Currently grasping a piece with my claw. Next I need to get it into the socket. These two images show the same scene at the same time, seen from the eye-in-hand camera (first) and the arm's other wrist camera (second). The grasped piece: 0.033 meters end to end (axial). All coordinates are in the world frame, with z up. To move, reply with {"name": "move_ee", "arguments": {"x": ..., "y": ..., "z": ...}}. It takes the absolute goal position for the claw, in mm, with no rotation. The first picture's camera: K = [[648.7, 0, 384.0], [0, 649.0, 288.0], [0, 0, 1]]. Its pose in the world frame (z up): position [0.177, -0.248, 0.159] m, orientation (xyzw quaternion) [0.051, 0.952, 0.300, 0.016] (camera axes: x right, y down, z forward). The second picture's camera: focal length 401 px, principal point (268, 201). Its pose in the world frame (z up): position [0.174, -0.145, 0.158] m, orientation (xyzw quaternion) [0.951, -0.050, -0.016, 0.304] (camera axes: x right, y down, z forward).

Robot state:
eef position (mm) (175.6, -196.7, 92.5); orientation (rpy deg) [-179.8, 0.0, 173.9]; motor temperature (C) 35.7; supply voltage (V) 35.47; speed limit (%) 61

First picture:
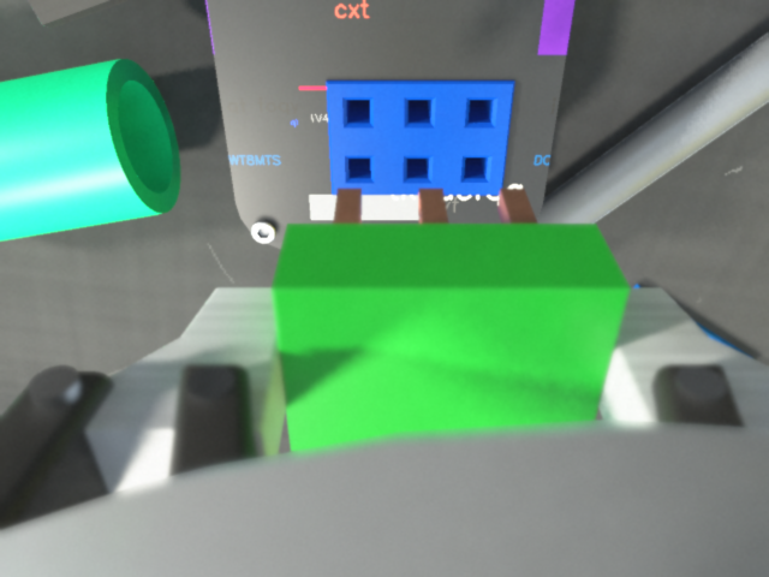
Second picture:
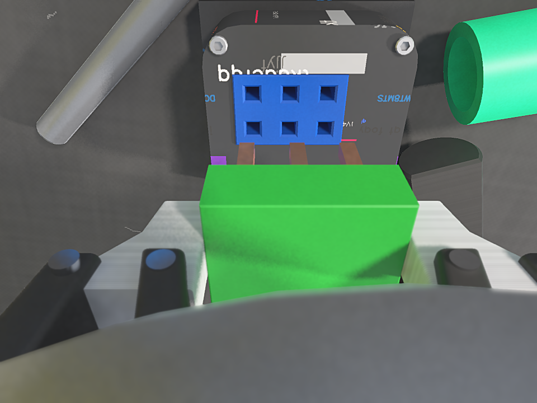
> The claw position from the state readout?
(175.6, -196.7, 92.5)

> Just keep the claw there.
{"name": "move_ee", "arguments": {"x": 175.6, "y": -196.7, "z": 92.5}}

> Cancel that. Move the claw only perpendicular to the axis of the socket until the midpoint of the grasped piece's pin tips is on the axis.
{"name": "move_ee", "arguments": {"x": 175.5, "y": -196.7, "z": 92.5}}
